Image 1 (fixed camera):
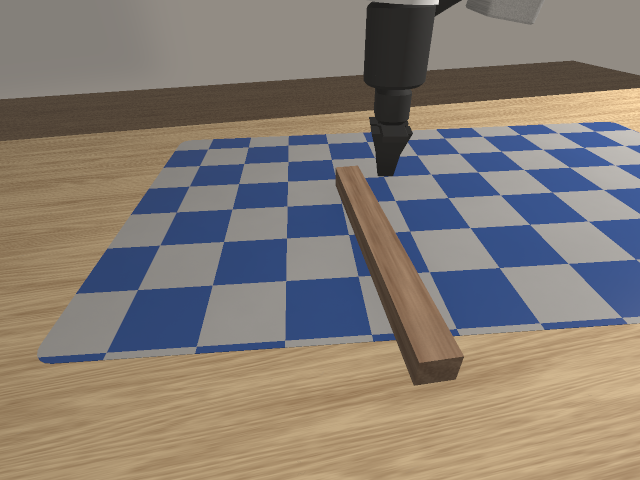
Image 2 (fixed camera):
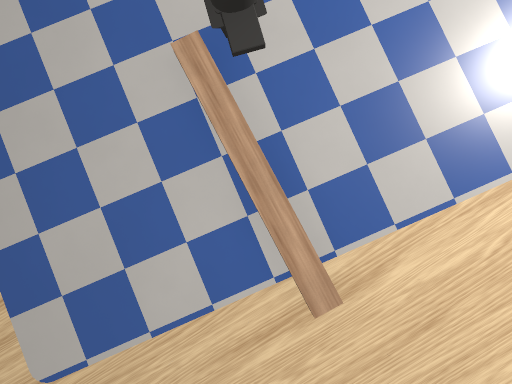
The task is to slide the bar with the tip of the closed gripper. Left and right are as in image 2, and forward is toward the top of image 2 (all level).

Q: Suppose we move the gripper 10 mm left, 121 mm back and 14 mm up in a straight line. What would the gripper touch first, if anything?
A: The bar
